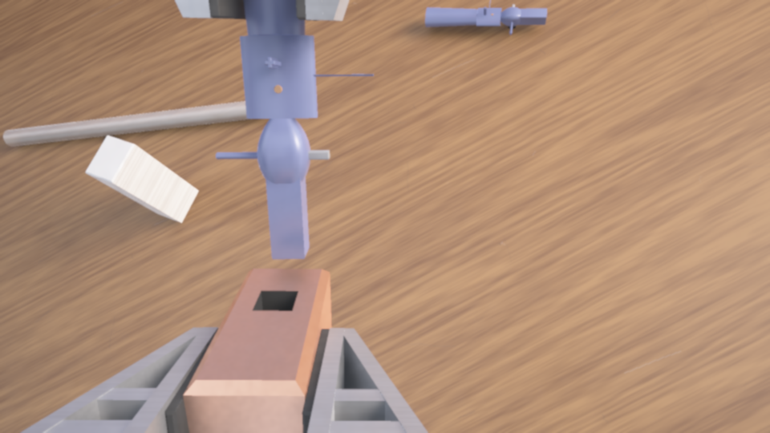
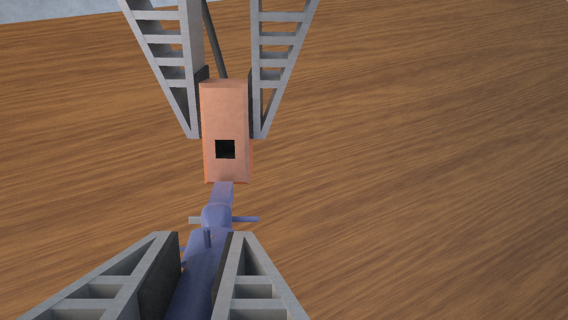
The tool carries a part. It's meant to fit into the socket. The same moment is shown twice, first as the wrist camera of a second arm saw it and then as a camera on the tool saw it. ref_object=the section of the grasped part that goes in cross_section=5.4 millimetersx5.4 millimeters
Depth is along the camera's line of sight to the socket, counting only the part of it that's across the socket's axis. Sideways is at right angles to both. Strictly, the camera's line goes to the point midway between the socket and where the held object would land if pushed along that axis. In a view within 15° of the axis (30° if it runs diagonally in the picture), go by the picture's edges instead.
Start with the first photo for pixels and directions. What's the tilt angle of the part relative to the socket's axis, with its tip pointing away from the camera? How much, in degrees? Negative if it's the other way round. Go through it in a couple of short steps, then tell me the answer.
If it were straight, the part would be seen about 65° from end-on
It's seen about 71° from end-on
Its back end leans 71 - 65 = 6° farther from the camera, so its tip points closer to the camera
=> -6
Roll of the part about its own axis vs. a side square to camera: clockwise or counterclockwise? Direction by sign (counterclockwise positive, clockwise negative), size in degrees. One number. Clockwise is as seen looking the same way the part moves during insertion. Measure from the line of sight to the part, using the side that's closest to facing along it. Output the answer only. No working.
-11
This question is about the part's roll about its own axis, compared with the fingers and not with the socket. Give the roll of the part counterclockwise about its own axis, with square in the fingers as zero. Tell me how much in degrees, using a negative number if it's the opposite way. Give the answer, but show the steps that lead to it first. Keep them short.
Across its tip, its midline runs from (275, 254) to (307, 253)
Square in the fingers, that would run from (275, 254) to (307, 253)
So it's rolled about 0°
=> 0
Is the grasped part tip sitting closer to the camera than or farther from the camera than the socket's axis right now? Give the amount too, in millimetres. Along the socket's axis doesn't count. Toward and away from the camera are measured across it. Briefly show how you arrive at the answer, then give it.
The first photo: tip at (291, 253), socket at (276, 300)
The second photo: tip at (224, 188), socket at (225, 149)
Let g be the gap along the axis, d the offset away from the first photo's camera, and s the offset to the right in the first photo
s ≈ 2.8 mm
In the first photo it looks 7.5 mm out along the axis: 0.86 g + 0.5 d - 0.01 s = 7.5
In the second photo it looks 5.3 mm across the axis (right is positive): 0.65 d - 0.76 s = 5.3
Solving: g = 2.1 mm, d = 11.4 mm
=> farther, 11.4 mm
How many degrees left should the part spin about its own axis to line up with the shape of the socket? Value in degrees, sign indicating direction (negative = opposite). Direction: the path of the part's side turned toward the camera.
0
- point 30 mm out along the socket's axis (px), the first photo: (260, 94)
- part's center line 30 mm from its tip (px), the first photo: (279, 69)
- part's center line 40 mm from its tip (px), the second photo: (201, 282)
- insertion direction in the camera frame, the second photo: [-0.01, -0.32, 0.95]
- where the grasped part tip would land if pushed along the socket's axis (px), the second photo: (225, 186)
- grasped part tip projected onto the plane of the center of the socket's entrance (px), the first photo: (291, 264)
